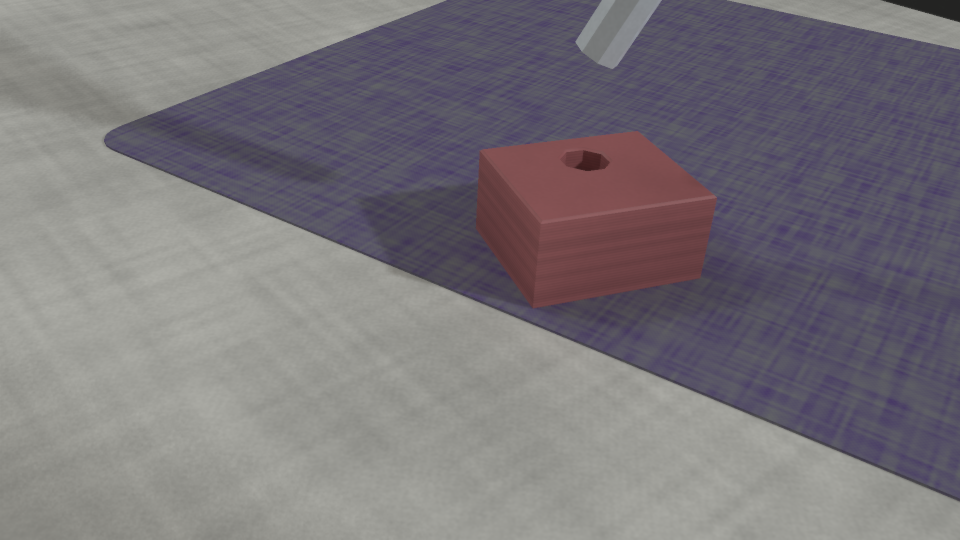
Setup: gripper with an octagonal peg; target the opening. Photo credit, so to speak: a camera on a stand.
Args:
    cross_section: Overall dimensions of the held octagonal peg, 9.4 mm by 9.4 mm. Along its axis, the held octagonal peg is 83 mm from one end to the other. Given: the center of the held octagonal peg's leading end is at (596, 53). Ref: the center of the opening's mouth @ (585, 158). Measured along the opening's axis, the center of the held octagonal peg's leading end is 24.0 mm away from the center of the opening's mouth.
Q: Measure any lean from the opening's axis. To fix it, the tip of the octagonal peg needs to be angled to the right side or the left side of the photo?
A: It needs to be angled to the right side.
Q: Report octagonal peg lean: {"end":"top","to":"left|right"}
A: {"end":"top","to":"right"}
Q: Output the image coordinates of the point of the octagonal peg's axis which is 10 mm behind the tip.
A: (623, 12)
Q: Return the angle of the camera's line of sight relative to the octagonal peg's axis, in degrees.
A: 73
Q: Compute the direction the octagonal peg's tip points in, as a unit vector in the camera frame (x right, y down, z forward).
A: [-0.48, 0.70, 0.52]
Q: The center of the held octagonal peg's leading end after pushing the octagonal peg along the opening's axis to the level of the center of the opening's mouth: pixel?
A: (583, 159)
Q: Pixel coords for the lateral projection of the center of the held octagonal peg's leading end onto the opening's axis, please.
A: (597, 53)
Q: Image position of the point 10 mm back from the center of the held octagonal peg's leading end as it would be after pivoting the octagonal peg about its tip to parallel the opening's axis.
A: (602, 5)
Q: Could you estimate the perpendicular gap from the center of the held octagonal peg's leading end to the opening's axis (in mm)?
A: 0.4
